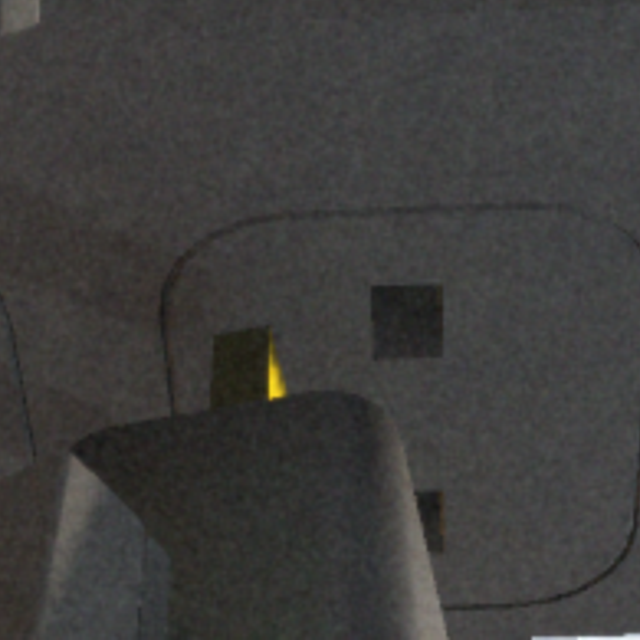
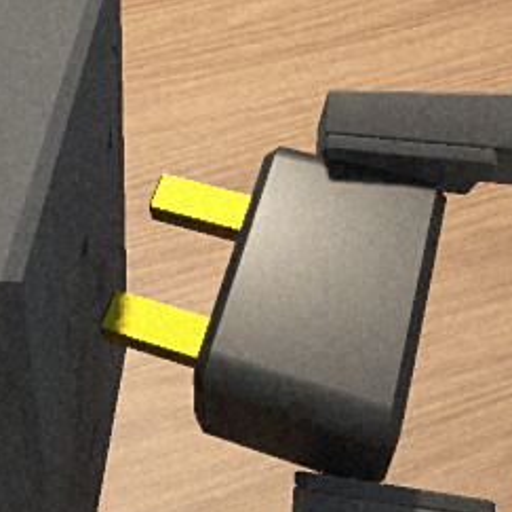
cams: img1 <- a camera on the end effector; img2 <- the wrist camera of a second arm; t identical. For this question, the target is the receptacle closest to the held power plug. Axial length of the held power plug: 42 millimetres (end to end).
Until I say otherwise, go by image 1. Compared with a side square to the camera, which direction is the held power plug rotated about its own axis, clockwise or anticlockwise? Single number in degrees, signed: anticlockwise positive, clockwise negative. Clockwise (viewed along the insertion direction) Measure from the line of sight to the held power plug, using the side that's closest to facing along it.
11.9

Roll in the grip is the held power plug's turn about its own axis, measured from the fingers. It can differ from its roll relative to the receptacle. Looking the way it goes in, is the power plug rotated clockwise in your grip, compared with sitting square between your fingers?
Yes

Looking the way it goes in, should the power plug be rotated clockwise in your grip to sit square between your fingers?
No
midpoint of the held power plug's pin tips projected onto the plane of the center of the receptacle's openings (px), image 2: (97, 248)
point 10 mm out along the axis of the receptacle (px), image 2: (163, 212)
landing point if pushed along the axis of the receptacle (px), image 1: (283, 428)
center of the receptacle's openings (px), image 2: (96, 204)

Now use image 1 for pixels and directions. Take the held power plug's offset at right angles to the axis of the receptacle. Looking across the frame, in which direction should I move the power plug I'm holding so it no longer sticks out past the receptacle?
To the right.

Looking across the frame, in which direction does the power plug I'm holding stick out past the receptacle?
To the left.
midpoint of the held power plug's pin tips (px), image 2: (132, 252)
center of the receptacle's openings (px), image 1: (409, 427)
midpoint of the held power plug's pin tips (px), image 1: (284, 488)
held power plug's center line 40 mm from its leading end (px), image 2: (400, 329)

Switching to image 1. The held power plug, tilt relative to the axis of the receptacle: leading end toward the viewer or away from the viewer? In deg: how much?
away, 11.6°

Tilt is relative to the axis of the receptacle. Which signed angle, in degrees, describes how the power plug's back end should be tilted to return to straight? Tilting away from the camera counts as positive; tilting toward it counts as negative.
+11.6°
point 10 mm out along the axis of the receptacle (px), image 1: (419, 541)
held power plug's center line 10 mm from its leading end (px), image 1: (284, 589)

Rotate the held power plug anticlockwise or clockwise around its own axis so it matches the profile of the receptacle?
clockwise

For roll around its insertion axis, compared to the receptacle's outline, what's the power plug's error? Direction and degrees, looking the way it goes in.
Counterclockwise 9.3°

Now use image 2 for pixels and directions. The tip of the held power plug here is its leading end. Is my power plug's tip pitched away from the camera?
Yes.

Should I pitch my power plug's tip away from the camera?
No.

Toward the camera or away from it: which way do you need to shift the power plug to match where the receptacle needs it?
Toward
